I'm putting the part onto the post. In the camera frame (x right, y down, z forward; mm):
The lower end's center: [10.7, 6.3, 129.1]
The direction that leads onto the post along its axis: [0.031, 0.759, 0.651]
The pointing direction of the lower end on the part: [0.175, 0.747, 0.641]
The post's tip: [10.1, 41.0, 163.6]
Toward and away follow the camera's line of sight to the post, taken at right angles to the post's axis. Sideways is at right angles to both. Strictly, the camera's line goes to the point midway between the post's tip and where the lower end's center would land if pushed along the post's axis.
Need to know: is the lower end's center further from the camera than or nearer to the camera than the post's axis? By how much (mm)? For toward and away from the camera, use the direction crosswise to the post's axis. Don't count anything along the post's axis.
nearer, 3 mm
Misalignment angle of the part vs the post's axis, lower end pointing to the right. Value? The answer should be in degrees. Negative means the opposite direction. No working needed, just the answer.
+8
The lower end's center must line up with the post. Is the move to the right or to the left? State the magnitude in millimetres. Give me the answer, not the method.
left, 2 mm
